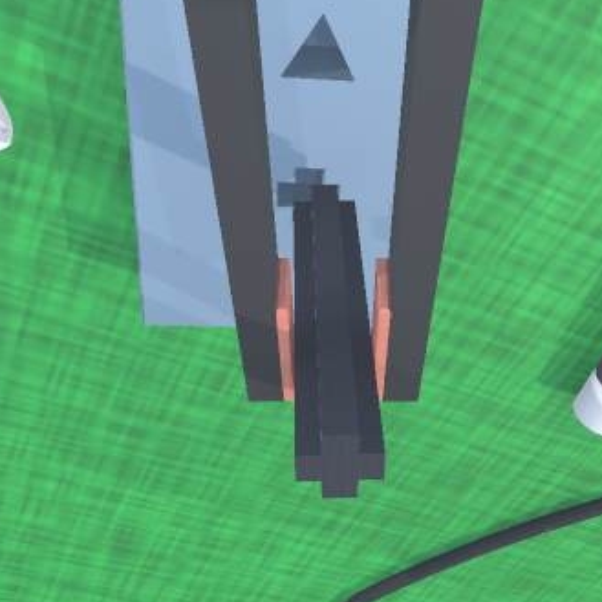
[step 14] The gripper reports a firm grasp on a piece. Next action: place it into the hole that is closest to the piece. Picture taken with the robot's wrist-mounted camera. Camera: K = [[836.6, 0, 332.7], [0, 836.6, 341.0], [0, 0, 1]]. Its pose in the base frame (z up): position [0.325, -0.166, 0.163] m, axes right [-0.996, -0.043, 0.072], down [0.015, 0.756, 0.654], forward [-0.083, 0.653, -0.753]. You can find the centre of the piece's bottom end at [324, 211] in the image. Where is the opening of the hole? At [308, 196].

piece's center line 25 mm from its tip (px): [328, 285]
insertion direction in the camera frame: [-0.07, -0.65, 0.75]
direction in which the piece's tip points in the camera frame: [-0.04, -0.61, 0.79]
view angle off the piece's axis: 29.1°
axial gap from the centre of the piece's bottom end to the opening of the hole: 9 mm
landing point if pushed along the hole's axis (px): [321, 187]
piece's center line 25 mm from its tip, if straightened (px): [334, 291]

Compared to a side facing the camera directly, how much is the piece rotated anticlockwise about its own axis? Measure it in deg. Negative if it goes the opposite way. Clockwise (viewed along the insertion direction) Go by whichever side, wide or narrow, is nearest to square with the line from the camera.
-2.7

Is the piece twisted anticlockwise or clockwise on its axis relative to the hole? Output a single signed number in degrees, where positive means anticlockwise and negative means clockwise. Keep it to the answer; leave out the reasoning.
5.2

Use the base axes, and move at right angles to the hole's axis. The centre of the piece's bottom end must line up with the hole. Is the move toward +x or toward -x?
+x

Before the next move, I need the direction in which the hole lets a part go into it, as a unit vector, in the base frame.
[0.00, 0.00, -1.00]

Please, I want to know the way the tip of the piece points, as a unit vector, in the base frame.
[-0.04, 0.05, -1.00]

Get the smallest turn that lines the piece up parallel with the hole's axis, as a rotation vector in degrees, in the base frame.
[-3, -2, 0]

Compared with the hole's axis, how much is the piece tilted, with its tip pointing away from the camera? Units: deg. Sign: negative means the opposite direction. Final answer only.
3.2

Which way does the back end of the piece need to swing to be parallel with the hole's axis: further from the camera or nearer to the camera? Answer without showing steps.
further

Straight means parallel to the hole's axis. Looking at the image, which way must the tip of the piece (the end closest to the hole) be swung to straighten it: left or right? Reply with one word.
left

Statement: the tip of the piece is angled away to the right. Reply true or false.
true

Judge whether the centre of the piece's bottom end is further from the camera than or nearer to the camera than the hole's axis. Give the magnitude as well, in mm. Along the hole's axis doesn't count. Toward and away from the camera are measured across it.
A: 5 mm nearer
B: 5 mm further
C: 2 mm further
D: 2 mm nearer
D

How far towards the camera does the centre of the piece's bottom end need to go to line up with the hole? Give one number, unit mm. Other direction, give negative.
-2
